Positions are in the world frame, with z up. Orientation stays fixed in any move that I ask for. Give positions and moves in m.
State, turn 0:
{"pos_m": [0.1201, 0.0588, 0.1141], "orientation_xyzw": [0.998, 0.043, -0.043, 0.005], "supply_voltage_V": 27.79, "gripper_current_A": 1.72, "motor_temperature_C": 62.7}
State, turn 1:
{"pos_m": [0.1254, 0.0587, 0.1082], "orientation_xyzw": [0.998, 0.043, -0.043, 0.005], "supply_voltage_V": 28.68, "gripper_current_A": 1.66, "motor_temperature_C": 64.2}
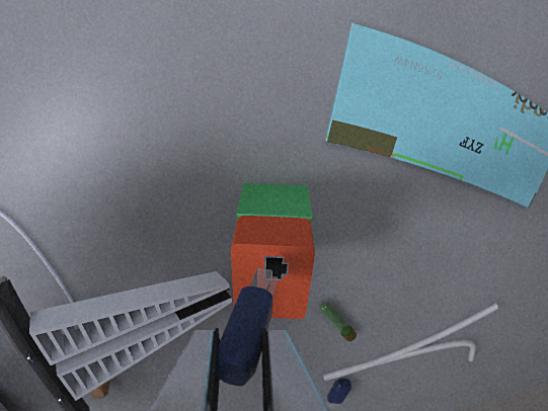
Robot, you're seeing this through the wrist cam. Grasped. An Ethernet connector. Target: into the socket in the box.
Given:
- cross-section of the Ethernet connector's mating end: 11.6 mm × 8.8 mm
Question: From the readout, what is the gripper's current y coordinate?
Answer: 0.0587 m
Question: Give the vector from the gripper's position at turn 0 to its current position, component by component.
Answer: [0.0053, -0.0001, -0.0059]
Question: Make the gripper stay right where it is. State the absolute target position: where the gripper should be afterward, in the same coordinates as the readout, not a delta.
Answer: [0.1254, 0.0587, 0.1082]
